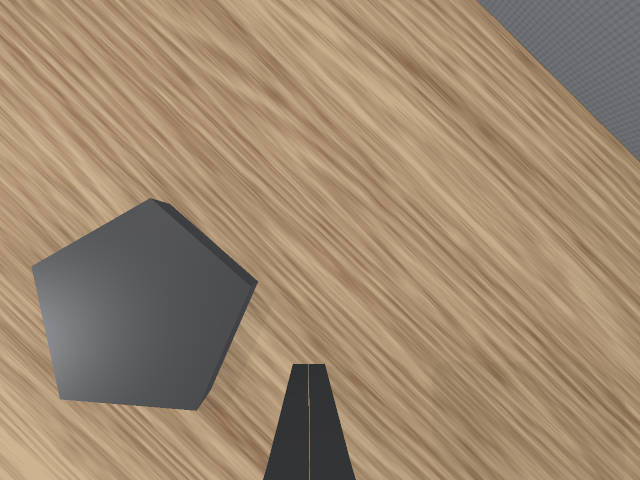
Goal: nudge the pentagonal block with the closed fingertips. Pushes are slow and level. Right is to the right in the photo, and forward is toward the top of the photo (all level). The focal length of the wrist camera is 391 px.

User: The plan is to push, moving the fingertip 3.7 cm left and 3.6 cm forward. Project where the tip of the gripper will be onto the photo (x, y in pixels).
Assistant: (214, 280)

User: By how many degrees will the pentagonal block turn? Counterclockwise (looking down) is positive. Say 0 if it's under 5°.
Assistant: 22
